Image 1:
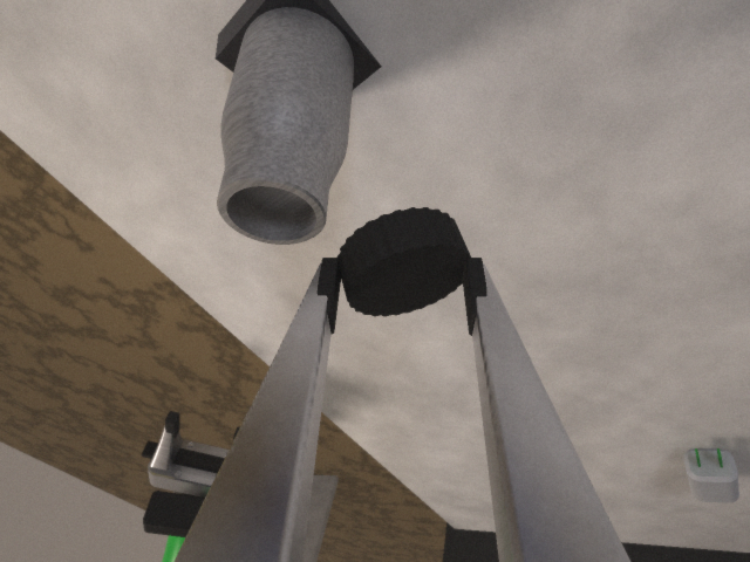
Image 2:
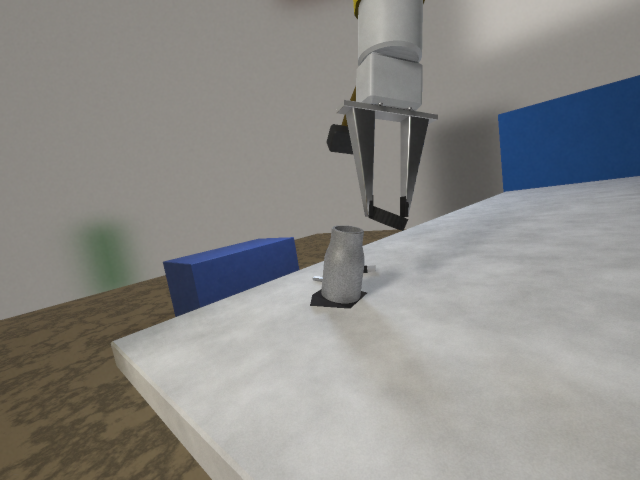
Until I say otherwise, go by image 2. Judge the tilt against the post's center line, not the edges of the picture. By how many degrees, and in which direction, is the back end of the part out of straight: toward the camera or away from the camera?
8°, away from the camera
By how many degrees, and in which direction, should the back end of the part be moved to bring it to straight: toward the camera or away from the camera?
8°, toward the camera
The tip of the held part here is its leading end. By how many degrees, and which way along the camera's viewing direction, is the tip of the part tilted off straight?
8° toward the camera
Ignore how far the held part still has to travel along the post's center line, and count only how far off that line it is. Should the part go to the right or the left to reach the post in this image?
The left
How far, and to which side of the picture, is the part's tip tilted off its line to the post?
15° to the left
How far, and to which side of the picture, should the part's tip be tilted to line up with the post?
15° to the right
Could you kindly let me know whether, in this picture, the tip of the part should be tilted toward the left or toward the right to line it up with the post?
The tip should be tilted toward the right.
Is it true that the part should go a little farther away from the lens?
No
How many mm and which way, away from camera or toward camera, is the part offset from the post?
12.2 mm away from the camera.
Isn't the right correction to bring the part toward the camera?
Yes
